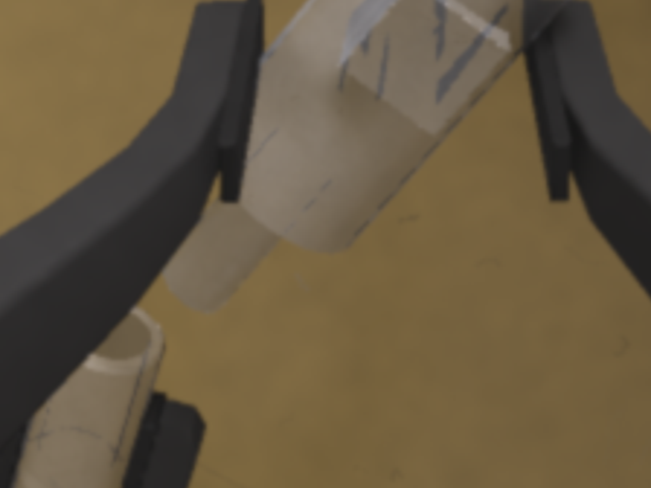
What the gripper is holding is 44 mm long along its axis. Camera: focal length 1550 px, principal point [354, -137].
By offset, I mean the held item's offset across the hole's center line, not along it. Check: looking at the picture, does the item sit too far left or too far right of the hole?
Too far right
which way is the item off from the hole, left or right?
right
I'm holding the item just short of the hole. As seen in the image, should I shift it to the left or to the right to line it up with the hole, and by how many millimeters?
To the left, 5.7 mm
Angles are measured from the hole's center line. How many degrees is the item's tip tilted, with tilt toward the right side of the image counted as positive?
-20.9°
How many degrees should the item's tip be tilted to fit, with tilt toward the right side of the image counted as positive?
20.9°
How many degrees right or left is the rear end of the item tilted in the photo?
20.9° right.
